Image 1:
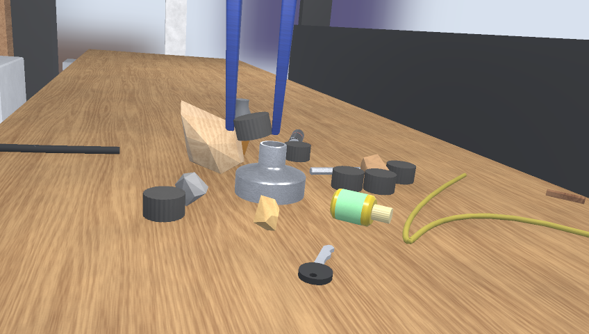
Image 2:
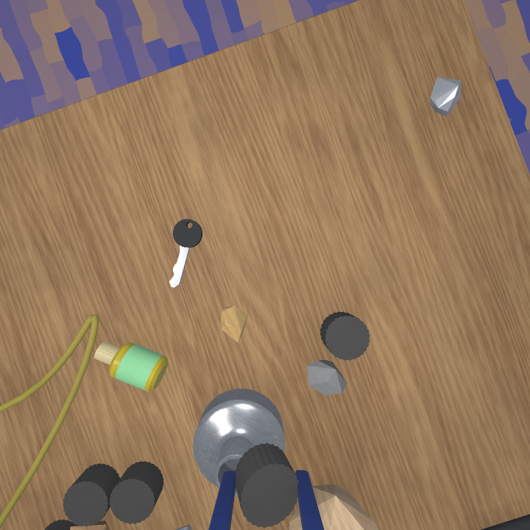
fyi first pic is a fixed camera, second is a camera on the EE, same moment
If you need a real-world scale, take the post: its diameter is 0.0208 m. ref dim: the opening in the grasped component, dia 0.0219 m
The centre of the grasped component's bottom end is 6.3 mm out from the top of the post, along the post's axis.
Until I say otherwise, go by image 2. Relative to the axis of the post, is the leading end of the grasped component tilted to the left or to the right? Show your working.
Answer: Leading end at (261, 471)
10 mm back along its center line: (267, 486)
If it were straight, that would be at (261, 487)
The difference has a component of 5.9 px to the right
At about 2.23 px/mm, that's 5.9 / 2.23 = 2.6 mm
Its tail end leans asin(2.6 / 10) = 15° that way, so its leading end points to the left
=> left
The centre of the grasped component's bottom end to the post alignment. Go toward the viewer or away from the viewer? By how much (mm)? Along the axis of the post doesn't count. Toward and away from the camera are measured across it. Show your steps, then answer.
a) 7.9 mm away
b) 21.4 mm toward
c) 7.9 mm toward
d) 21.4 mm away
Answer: Image 2: leading end at (261, 471), post at (234, 475)
Image 1: leading end at (255, 135), post at (273, 143)
Let g be the gap along the axis, d the offset away from image 2's camera, and s the offset to the right in image 2
s ≈ 13.1 mm
In image 2 it looks -3.1 mm out along the axis: 0.6 g + 0.8 d - 0.05 s = -3.1
In image 1 it looks 4.8 mm out along the axis: 0.97 g + 0.23 d + 0.03 s = 4.8
Solving: g = 6.4 mm, d = -7.9 mm
=> a
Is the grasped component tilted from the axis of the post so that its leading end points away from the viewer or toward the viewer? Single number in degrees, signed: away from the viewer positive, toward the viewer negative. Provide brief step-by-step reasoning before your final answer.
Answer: Leading end at (261, 471)
10 mm back along its center line: (267, 486)
If it were straight, that would be at (261, 487)
The difference has a component of 0.8 px toward the viewer
At about 2.25 px/mm, that's 0.8 / 2.25 = 0.4 mm
Its tail end leans asin(0.4 / 10) = 2° that way, so its leading end points away from the viewer
=> 2
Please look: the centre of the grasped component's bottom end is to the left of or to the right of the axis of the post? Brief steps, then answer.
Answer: Leading end at (261, 471), post at (234, 475)
Gap along the axis ≈ 6.3 mm
Pushed straight on, it lands at (261, 462)
Its miss has a component of 26.0 px to the right
Scale that way ≈ 1.98 px/mm
Offset = 26.0 / 1.98 = 13.1 mm
=> right
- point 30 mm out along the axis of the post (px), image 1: (276, 104)
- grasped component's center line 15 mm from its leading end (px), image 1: (250, 116)
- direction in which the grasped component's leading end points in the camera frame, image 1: [0.18, 0.95, 0.27]
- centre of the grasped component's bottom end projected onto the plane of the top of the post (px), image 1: (254, 144)
